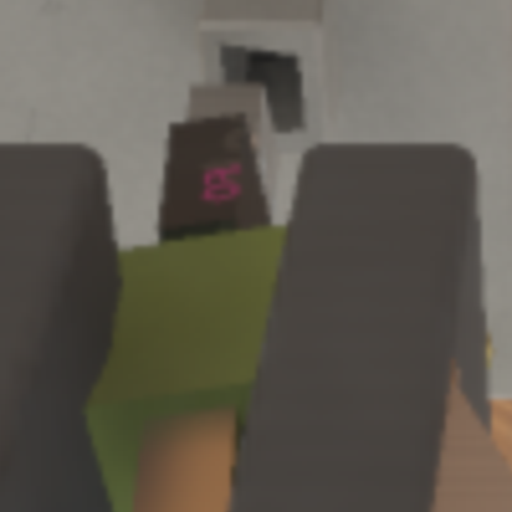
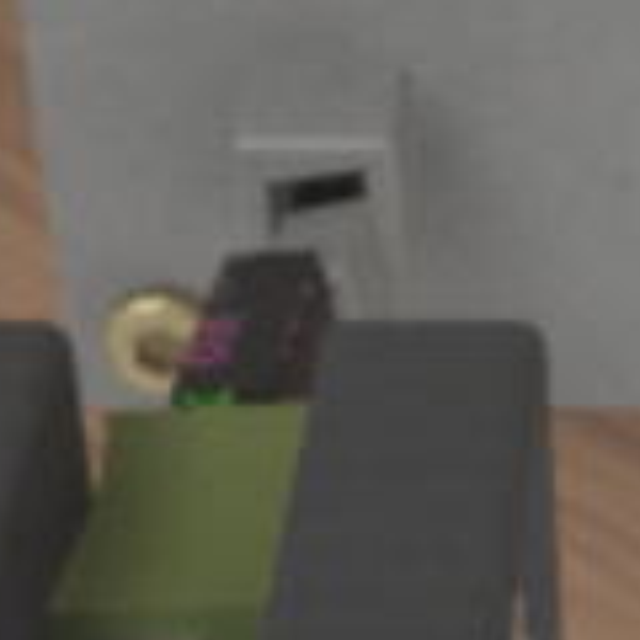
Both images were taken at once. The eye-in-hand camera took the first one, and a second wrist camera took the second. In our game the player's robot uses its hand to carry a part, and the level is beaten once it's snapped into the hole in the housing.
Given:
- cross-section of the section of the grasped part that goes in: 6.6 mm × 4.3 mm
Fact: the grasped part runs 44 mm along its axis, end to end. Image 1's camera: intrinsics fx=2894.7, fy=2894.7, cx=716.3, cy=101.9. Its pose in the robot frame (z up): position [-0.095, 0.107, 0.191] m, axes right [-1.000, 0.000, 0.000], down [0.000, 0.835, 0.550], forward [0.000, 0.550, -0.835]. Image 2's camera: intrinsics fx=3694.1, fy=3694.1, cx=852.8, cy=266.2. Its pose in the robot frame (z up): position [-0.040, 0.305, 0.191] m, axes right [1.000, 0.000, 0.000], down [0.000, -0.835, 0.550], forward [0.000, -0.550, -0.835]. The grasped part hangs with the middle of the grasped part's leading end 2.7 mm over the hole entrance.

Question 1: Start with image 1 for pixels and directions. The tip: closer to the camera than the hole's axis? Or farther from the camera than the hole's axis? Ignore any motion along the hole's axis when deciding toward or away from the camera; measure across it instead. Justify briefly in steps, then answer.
Image 1: tip at [236, 121], hole at [263, 92]
Image 2: tip at [340, 254], hole at [320, 231]
Let g be the gap along the axis, d the offset away from image 1's camera, and s the offset to the right in image 1
s ≈ -1.2 mm
In image 1 it looks 2.1 mm out along the axis: 0.56 g + 0.83 d = 2.1
In image 2 it looks 0.9 mm out along the axis: 0.56 g - 0.83 d - 0.02 s = 0.9
Solving: g = 2.7 mm, d = 0.7 mm
=> Farther
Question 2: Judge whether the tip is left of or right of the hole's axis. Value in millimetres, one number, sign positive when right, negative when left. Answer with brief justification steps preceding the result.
Tip at [236, 121], hole at [263, 92]
Gap along the axis ≈ 2.7 mm
Pushed straight in, it lands at [242, 98]
Its miss has a component of 19.2 px left
Scale that way ≈ 16.13 px/mm
Offset = 19.2 / 16.13 = 1.2 mm
=> -1.2
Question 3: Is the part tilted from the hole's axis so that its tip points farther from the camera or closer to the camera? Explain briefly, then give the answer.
If it were straight, the part would be seen about 35° from end-on
It's seen about 33° from end-on
Its tail end leans 35 - 33 = 2° closer to the camera, so its tip points farther from the camera
=> Farther
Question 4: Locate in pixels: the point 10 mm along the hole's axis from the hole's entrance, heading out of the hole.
[241, 184]
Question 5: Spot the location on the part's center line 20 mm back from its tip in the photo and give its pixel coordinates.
[219, 315]
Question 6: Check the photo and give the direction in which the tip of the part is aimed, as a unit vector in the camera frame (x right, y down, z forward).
[-0.09, -0.54, 0.84]
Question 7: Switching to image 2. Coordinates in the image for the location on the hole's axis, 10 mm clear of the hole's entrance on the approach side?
[294, 347]
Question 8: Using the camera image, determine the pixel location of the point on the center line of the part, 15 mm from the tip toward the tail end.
[272, 439]
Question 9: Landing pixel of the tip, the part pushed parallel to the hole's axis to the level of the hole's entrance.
[347, 224]
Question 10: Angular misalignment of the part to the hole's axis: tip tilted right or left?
Right
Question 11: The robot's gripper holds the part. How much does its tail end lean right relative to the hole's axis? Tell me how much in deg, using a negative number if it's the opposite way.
-5
